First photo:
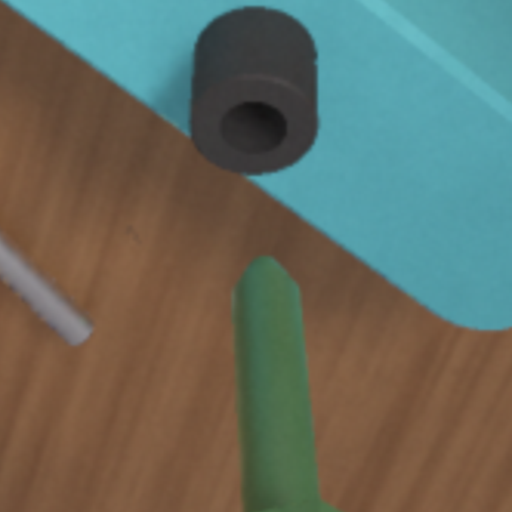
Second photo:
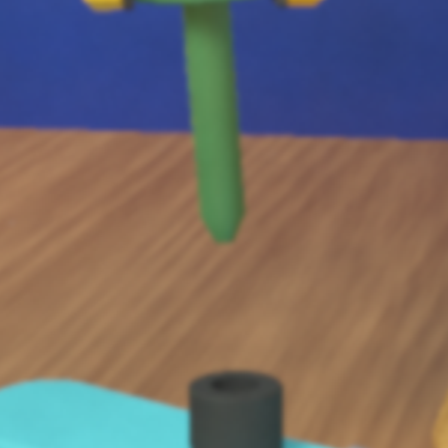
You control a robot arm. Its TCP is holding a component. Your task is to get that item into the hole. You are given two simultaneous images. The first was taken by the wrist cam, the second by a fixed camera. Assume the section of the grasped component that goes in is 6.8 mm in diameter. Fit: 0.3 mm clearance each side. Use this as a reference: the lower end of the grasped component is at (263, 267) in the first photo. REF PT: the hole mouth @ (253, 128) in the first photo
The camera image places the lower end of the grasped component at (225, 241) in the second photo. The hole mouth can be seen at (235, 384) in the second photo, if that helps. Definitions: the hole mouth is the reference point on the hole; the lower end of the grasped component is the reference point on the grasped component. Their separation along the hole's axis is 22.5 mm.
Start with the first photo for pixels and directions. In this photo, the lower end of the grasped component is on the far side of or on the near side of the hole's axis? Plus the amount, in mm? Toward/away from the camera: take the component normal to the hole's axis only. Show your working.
The first photo: leading end at (263, 267), hole at (253, 128)
The second photo: leading end at (225, 241), hole at (235, 384)
Let g be the gap along the axis, d the offset away from the first photo's camera, and s the offset to the right in the first photo
s ≈ 1.2 mm
In the first photo it looks 13.6 mm out along the axis: 0.64 g + 0.77 d = 13.6
In the second photo it looks 21.0 mm out along the axis: 0.95 g + 0.32 d - 0.01 s = 21.0
Solving: g = 22.5 mm, d = -1.0 mm
=> near side, 1.0 mm
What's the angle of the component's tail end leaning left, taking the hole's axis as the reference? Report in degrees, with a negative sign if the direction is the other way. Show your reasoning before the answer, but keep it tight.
Leading end at (263, 267)
20 mm back along its center line: (275, 425)
If it were straight, that would be at (261, 427)
The difference has a component of 13.7 px right
At about 11.15 px/mm, that's 13.7 / 11.15 = 1.2 mm
Its tail end leans asin(1.2 / 20) = 3° that way, so its leading end points left
=> -3
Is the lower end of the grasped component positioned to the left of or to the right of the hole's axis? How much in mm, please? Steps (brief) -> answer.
Leading end at (263, 267), hole at (253, 128)
Gap along the axis ≈ 22.5 mm
Pushed straight in, it lands at (264, 120)
Its miss has a component of 10.9 px right
Scale that way ≈ 9.05 px/mm
Offset = 10.9 / 9.05 = 1.2 mm
=> right, 1.2 mm
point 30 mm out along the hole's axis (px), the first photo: (250, 331)
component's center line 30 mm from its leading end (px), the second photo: (208, 36)
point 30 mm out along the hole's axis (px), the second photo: (232, 188)
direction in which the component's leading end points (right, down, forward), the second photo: [0.07, 0.95, 0.30]
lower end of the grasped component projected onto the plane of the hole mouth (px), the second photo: (227, 386)
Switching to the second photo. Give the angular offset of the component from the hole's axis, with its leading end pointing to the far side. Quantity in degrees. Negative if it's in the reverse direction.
1
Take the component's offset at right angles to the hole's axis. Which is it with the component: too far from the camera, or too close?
Too close to the camera, 1.1 mm.
